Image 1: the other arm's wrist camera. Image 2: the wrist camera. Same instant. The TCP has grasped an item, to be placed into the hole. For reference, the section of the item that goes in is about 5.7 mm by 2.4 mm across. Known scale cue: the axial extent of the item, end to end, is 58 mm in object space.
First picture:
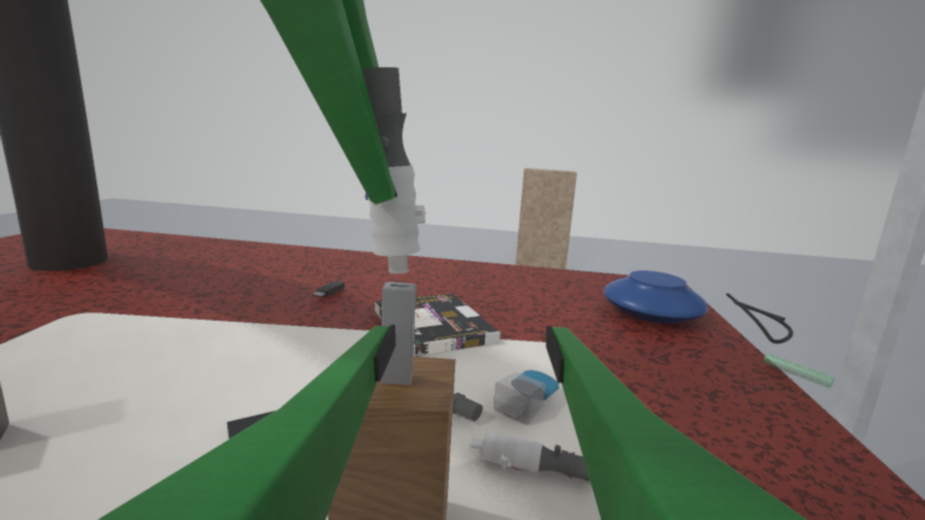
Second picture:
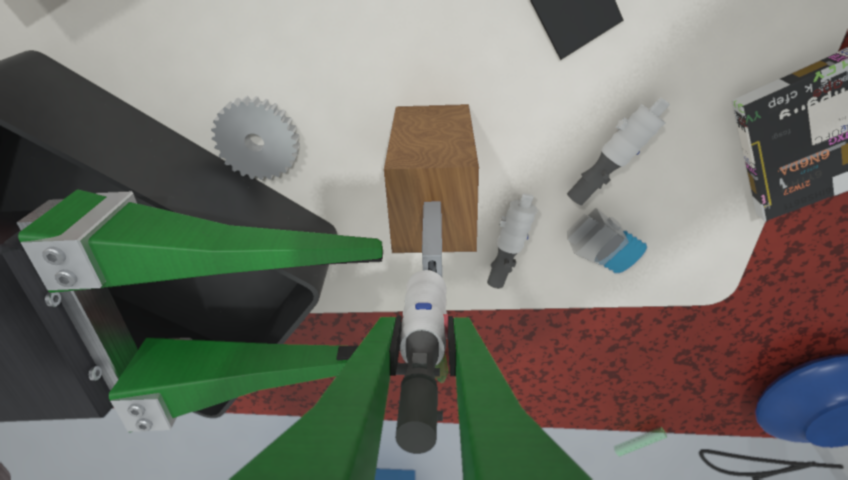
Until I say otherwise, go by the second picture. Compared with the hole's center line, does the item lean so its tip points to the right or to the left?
Right

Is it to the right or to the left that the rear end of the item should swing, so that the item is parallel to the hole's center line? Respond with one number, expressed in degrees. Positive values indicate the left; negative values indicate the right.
-2

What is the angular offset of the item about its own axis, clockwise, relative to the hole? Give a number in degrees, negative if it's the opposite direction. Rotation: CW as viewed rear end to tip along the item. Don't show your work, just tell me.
2

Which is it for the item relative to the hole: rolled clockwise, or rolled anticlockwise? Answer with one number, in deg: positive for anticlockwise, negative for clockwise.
-2

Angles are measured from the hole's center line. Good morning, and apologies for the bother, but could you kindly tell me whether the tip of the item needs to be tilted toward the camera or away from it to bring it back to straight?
Toward

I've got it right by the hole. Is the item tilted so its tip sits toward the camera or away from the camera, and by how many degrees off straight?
Tip away from the camera, 6°

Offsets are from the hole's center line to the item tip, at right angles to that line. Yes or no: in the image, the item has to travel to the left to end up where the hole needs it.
No
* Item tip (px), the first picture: (398, 272)
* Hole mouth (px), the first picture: (399, 285)
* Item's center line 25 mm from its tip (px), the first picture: (391, 190)
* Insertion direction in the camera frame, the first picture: [-0.06, 0.97, 0.25]
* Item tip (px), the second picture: (427, 277)
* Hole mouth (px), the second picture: (432, 267)
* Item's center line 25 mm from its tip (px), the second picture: (423, 331)
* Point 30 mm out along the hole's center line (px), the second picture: (431, 338)
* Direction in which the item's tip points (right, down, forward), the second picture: [0.05, -0.49, 0.87]
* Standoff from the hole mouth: 4.8 mm
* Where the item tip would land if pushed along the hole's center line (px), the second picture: (427, 267)
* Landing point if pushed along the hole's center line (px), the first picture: (398, 287)
